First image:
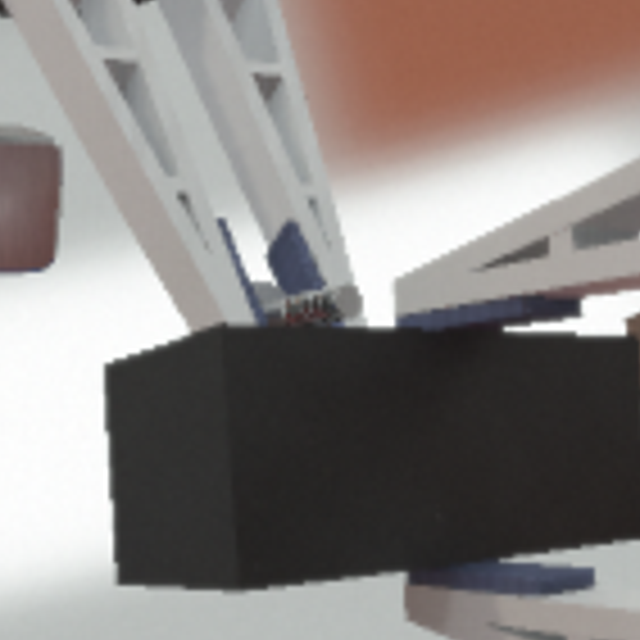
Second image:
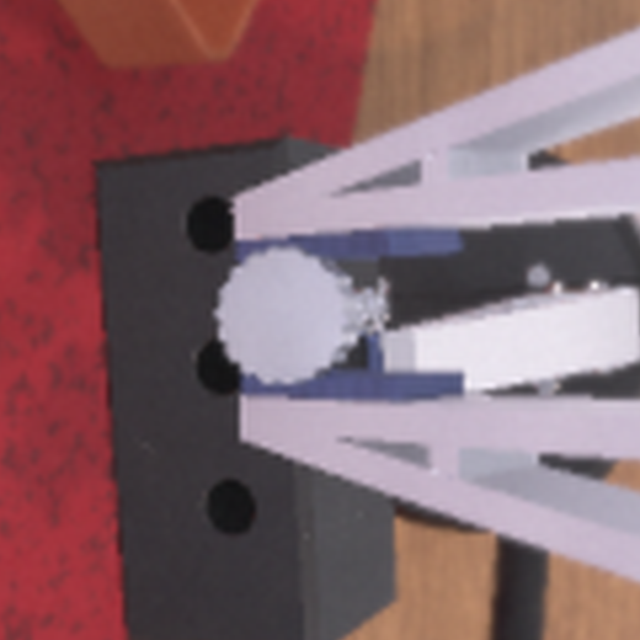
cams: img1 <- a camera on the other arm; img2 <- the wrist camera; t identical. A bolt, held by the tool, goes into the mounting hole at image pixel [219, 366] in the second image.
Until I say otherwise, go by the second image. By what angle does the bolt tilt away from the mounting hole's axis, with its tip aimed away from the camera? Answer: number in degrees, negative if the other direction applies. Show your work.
If it were straight, the bolt would be seen about 19° from end-on
It's seen about 16° from end-on
Its back end leans 19 - 16 = 3° closer to the camera, so its tip points farther from the camera
Answer: 3
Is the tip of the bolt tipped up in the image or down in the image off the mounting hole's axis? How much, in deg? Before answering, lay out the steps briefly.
Tip at (365,310)
20 mm back along its center line: (307,314)
If it were straight, that would be at (296,316)
The difference has a component of 0.6 px up in the image
At about 10.86 px/mm, that's 0.6 / 10.86 = 0.1 mm
Its back end leans asin(0.1 / 20) = 0° that way
Answer: 0°
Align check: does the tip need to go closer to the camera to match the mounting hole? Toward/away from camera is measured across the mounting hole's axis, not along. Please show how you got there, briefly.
The second image: tip at (365,310), mounting hole at (219,366)
The first image: tip at (349,301), mounting hole at (339,439)
Let g be the gap along the axis, d the offset away from the second image's camera, and s the offset downward in the second image
s ≈ -4.1 mm
In the second image it looks -16.1 mm out along the axis: 0.42 g + 0.91 d + 0.03 s = -16.1
In the first image it looks -3.9 mm out along the axis: 0.57 g + 0.12 d + 0.81 s = -3.9
Solving: g = 3.0 mm, d = -18.9 mm
Answer: No
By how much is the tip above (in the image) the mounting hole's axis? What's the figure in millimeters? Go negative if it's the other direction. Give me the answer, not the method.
4.1
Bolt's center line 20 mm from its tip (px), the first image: (272,317)
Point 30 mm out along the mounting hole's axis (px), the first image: (226,455)
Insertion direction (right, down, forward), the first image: [0.60, -0.10, -0.79]
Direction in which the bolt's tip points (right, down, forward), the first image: [0.60, -0.05, -0.80]
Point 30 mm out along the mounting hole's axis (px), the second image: (85,386)
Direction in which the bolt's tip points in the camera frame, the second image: [0.38, 0.04, 0.93]
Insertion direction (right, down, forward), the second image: [0.43, 0.03, 0.90]
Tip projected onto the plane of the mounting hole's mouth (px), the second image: (374,309)
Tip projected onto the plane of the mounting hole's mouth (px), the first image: (361,297)
